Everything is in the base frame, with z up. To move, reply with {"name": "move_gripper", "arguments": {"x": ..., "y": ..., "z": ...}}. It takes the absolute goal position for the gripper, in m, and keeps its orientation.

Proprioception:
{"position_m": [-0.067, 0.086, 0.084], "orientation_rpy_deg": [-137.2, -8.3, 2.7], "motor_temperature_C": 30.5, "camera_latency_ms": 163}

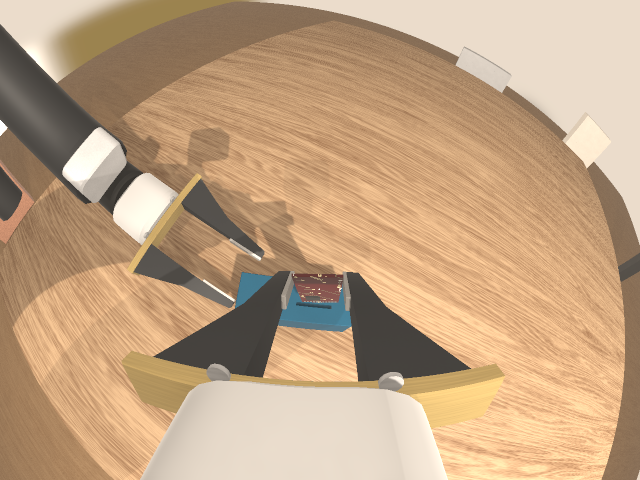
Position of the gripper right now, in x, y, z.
[-0.067, 0.086, 0.084]

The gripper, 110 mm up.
{"name": "move_gripper", "arguments": {"x": -0.067, "y": 0.086, "z": 0.194}}
